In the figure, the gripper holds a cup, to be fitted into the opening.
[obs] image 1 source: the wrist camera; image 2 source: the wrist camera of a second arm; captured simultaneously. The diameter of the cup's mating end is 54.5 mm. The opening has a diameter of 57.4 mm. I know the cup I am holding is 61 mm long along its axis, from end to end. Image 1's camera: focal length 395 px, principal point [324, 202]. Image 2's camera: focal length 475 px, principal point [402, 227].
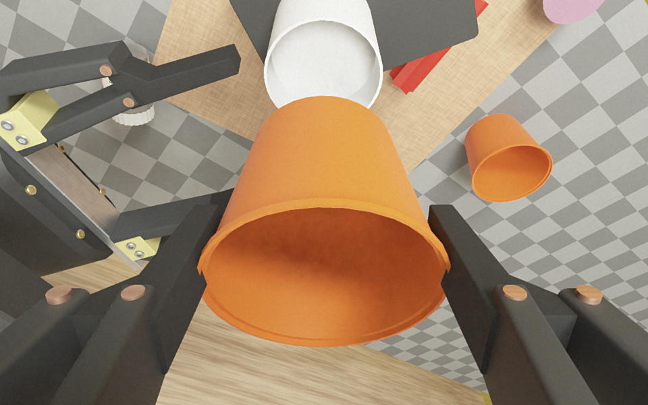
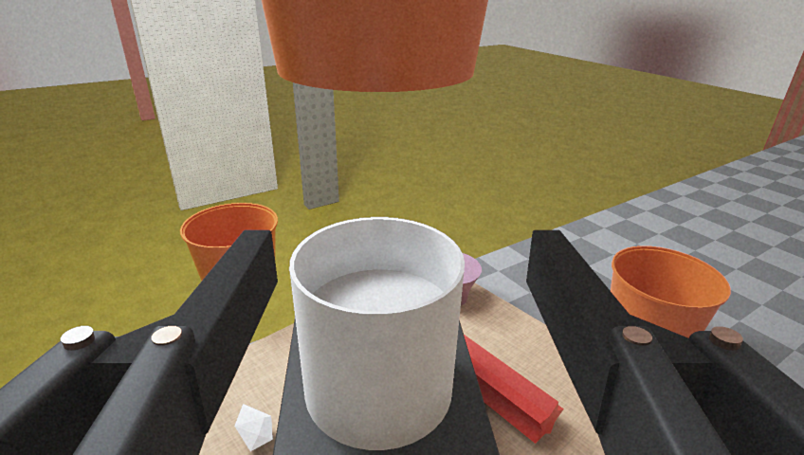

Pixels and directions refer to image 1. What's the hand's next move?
It's lined up and straight, so slide it straight in.
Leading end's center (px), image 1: [323, 157]
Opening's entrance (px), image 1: [323, 78]
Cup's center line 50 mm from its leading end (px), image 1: [323, 260]
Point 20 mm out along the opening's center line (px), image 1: [323, 99]
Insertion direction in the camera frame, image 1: [0.00, -0.71, 0.70]
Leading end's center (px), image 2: [376, 69]
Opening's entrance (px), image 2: [377, 258]
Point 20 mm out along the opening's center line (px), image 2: [377, 206]
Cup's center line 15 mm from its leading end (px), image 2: [376, 11]
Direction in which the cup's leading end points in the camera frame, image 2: [-0.02, 0.87, 0.48]
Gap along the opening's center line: 63.4 mm
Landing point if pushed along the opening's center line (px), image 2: [378, 258]
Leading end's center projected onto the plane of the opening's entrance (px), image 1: [323, 78]

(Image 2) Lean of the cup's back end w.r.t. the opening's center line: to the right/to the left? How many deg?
0 deg
